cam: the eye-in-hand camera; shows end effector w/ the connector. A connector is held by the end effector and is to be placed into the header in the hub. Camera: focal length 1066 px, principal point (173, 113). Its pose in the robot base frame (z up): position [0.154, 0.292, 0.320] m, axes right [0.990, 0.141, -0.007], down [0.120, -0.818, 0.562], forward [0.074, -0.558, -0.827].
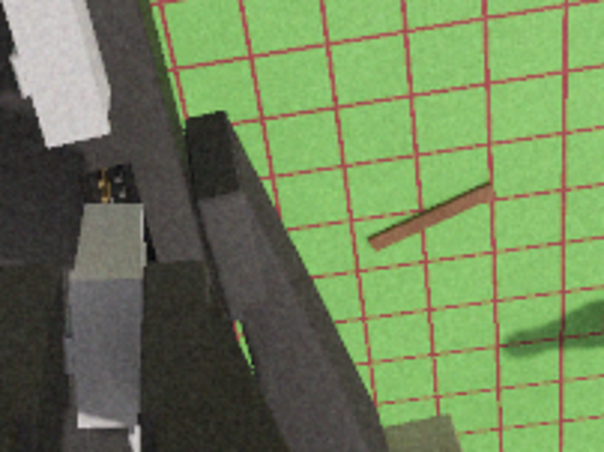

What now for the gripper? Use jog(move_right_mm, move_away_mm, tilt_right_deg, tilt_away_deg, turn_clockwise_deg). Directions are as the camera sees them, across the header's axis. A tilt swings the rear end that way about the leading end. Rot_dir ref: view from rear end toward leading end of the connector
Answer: jog(0.1, 0.0, 0, 1, -13)
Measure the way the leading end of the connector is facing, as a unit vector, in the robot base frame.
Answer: [0.02, -0.24, -0.97]
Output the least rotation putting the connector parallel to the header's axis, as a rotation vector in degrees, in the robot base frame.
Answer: [0, 0, 0]
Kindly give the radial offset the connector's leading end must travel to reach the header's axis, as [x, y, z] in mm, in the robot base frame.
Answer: [0.1, 0.0, 0.0]
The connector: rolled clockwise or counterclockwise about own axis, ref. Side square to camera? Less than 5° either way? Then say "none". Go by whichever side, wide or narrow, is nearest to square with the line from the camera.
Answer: Counterclockwise
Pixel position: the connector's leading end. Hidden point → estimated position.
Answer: (116, 264)
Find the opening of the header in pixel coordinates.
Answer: (120, 225)
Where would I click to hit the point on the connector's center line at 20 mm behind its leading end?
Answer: (109, 348)
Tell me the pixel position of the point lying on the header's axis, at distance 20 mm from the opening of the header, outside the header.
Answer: (114, 298)
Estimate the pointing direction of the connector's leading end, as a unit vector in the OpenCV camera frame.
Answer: [-0.01, -0.35, 0.94]
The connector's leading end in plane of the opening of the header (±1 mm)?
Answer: No
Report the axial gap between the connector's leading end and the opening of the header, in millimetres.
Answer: 11 mm
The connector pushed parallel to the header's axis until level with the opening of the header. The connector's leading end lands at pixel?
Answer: (119, 225)
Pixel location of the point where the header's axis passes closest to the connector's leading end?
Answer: (117, 264)
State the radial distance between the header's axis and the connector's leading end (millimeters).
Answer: 0 mm
